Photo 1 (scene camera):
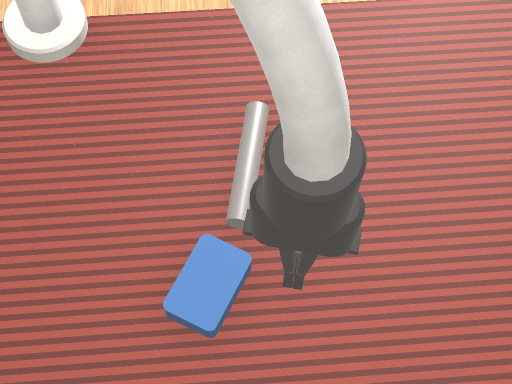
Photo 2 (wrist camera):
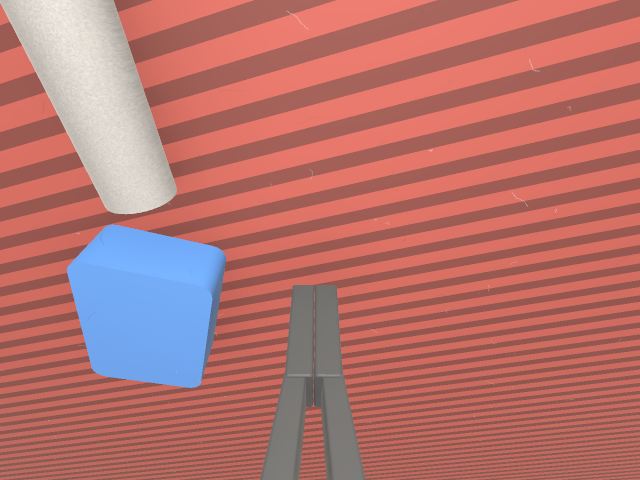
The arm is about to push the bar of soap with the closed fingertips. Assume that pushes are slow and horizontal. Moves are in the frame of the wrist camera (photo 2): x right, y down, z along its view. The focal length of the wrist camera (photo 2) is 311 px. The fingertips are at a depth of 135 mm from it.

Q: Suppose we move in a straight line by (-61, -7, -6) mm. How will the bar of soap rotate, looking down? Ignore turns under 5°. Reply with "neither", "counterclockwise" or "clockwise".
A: counterclockwise

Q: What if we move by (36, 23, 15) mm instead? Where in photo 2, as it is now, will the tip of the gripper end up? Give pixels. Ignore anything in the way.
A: (390, 343)

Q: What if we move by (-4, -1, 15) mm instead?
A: (306, 294)
